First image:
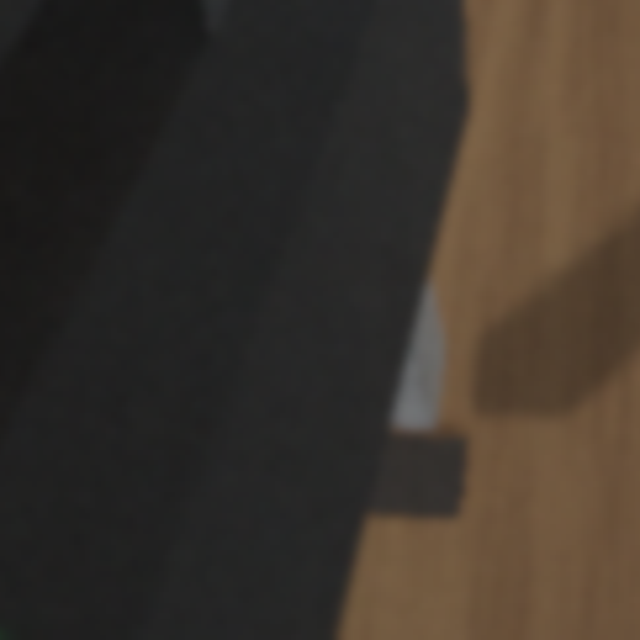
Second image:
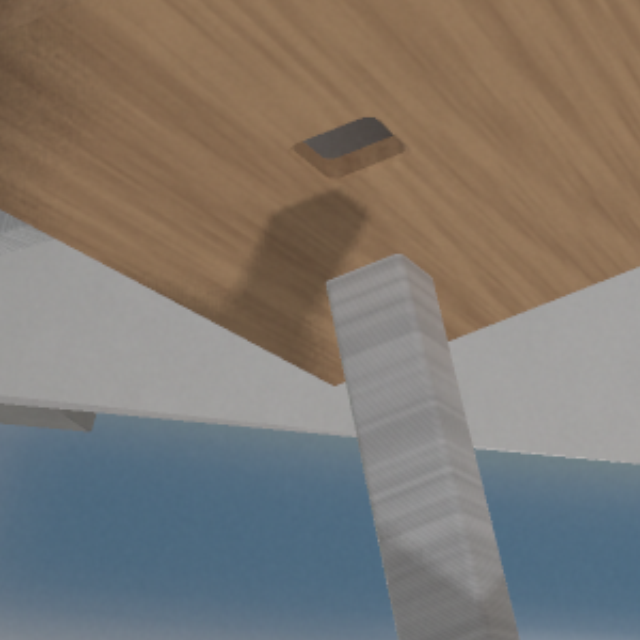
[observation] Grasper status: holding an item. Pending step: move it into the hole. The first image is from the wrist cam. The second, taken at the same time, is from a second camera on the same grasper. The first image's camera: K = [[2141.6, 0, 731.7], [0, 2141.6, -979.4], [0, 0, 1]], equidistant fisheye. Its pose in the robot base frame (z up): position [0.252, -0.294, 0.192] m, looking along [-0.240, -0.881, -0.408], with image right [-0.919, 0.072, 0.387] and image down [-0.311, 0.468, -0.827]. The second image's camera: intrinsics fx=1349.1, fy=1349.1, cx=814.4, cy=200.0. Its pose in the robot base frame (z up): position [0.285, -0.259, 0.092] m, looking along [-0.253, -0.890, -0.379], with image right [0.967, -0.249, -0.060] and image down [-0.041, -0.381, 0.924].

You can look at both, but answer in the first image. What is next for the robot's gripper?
It's lined up and straight, so guide it straight in.
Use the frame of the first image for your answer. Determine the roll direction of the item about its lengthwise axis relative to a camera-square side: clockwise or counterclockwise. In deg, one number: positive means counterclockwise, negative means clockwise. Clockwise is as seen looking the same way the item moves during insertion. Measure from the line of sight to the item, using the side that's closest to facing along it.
-19
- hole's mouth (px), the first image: (409, 466)
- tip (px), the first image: (387, 380)
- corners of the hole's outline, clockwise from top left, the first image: (360, 415), (470, 422), (461, 518), (347, 509)
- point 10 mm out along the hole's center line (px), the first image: (393, 408)
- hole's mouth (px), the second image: (351, 151)
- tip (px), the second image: (380, 281)
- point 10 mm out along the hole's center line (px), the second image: (371, 241)
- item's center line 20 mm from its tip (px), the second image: (425, 484)
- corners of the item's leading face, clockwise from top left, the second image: (322, 282), (399, 252), (435, 279), (361, 308)
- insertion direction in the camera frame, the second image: [-0.33, -0.85, 0.42]
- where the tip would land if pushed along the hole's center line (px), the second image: (352, 153)
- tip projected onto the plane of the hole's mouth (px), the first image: (410, 463)
